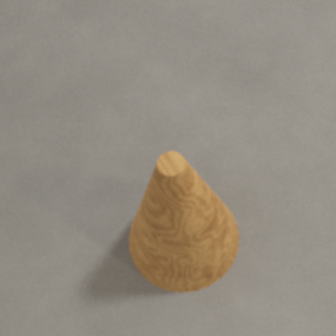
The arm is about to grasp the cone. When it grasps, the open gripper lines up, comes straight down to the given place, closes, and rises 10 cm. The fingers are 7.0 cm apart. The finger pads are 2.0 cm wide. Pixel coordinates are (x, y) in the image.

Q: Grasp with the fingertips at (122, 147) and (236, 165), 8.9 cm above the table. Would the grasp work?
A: No
